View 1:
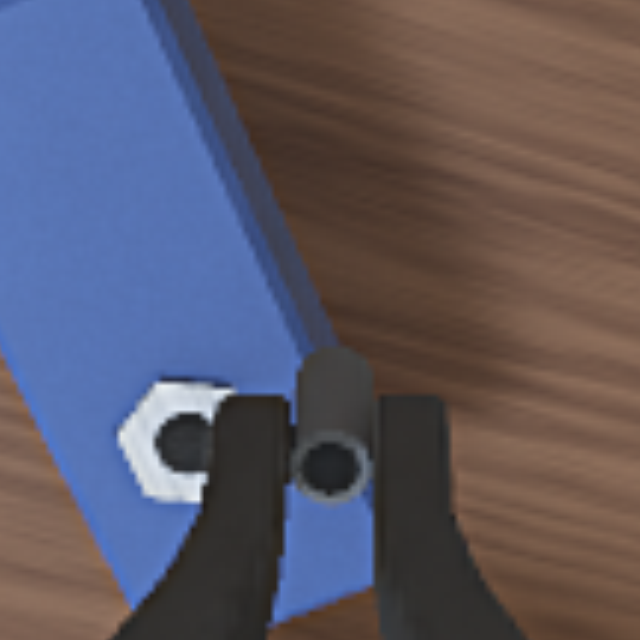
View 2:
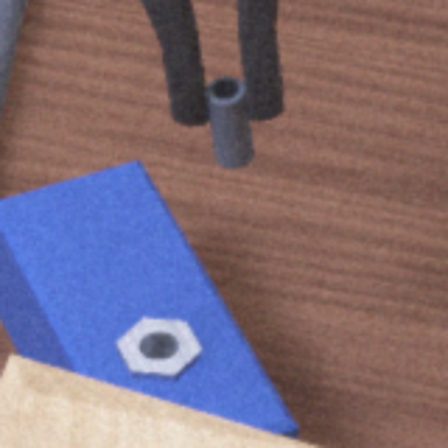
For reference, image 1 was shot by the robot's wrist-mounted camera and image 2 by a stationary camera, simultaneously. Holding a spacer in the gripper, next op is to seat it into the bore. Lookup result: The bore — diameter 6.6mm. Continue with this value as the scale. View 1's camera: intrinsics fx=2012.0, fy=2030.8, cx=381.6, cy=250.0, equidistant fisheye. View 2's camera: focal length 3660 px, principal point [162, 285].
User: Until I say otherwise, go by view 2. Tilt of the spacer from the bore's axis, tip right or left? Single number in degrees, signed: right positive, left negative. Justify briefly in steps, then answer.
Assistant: Tip at [234, 154]
10 mm back along its center line: [228, 110]
If it were straight, that would be at [233, 106]
The difference has a component of 5.0 px left
At about 6.4 px/mm, that's 5.0 / 6.4 = 0.8 mm
Its rear end leans asin(0.8 / 10) = 5° that way, so its tip points right
=> +5

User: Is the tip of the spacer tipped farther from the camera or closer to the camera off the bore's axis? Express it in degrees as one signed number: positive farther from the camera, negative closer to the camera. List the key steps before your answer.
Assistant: If it were straight, the spacer would be seen about 48° from end-on
It's seen about 44° from end-on
Its rear end leans 48 - 44 = 4° closer to the camera, so its tip points farther from the camera
=> +4

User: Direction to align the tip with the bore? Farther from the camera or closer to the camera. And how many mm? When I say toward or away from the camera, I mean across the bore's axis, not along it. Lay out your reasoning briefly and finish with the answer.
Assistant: View 2: tip at [234, 154], bore at [159, 345]
View 1: tip at [334, 381], bore at [188, 443]
Let g be the gap along the axis, d the offset away from view 2's camera, and s the offset to the right in view 2
s ≈ 13.3 mm
In view 2 it looks 29.6 mm out along the axis: 0.71 g + 0.7 d - 0.01 s = 29.6
In view 1 it looks -5.4 mm out along the axis: 0.41 g - 0.91 d - 0.09 s = -5.4
Solving: g = 25.8 mm, d = 16.3 mm
=> 16.3 mm closer
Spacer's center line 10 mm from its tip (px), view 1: [331, 439]
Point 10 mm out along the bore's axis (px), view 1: [186, 488]
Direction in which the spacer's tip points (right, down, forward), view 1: [0.00, -0.39, 0.92]
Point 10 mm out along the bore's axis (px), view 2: [156, 301]
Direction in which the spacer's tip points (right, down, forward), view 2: [0.11, 0.67, 0.74]
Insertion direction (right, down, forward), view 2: [0.04, 0.72, 0.69]
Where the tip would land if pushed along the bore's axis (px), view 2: [238, 272]
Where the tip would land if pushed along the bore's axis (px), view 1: [319, 274]

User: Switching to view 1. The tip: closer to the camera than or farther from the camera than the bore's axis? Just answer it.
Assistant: Closer

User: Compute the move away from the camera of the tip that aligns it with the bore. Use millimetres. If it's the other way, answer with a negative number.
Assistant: +16.4

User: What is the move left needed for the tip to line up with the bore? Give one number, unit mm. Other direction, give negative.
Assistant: +13.1

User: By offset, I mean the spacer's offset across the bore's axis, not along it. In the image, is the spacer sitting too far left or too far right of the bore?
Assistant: Right
